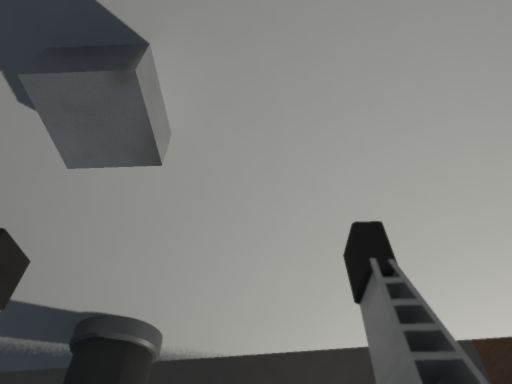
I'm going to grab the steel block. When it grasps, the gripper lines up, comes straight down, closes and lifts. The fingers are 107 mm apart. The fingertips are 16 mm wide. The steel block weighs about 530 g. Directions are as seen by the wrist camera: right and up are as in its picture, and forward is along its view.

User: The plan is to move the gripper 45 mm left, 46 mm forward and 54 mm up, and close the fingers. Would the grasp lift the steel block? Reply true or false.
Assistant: true

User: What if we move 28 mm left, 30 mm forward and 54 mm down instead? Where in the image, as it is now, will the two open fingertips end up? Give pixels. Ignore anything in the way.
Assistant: (1, 365) and (261, 361)

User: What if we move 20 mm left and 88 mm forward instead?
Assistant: (88, 222) and (272, 218)
